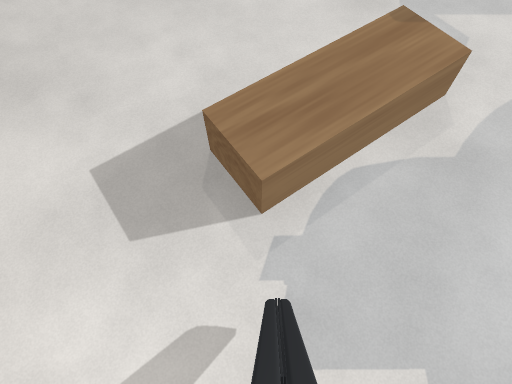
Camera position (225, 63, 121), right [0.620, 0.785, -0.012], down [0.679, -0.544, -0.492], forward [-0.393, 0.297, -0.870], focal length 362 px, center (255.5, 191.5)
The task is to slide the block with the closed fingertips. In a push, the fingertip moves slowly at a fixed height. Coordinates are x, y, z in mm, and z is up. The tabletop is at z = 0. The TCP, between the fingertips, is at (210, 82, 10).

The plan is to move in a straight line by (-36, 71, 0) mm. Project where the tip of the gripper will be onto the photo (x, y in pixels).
(356, 118)

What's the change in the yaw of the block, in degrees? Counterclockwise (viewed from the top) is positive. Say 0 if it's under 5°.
0
